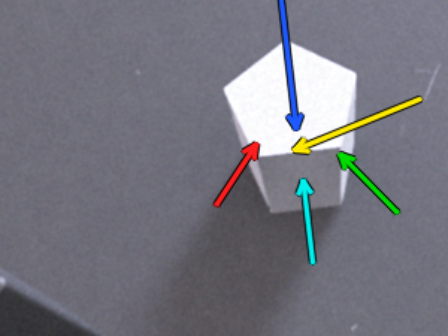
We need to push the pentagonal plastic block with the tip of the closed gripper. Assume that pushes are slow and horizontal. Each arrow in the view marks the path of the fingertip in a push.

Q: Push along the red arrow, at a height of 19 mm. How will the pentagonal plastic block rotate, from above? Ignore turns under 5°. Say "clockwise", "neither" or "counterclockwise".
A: clockwise

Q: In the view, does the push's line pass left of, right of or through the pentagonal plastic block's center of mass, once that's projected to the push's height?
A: Left of it

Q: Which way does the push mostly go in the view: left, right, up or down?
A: up

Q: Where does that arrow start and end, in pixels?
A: From (216, 204) to (256, 144)
